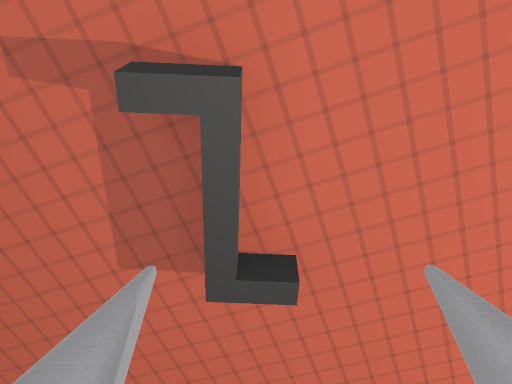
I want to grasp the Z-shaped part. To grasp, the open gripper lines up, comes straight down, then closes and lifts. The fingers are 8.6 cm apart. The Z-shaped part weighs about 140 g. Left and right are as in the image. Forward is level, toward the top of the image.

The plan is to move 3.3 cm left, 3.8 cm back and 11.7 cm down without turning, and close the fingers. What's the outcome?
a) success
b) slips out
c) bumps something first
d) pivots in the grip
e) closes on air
a

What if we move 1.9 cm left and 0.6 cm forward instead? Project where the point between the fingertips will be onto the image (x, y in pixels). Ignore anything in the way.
(228, 253)
